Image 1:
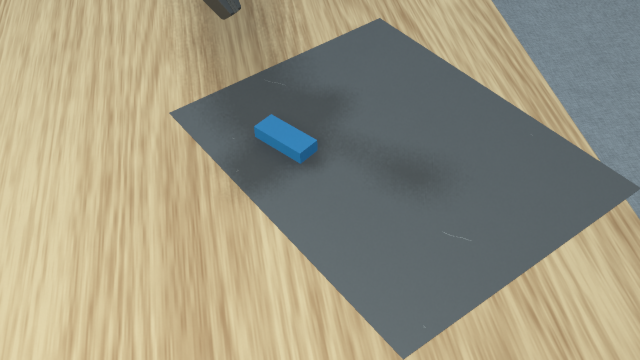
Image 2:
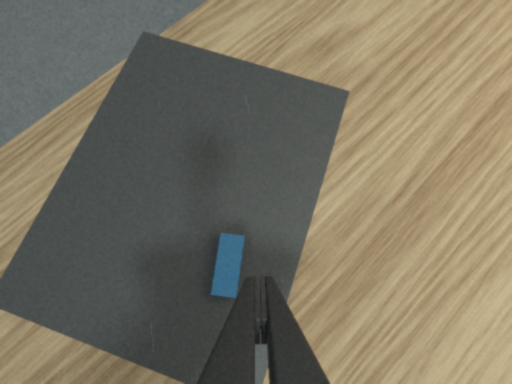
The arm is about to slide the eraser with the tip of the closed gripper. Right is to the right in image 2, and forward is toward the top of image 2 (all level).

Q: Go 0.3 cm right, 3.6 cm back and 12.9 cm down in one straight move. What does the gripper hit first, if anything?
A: The table
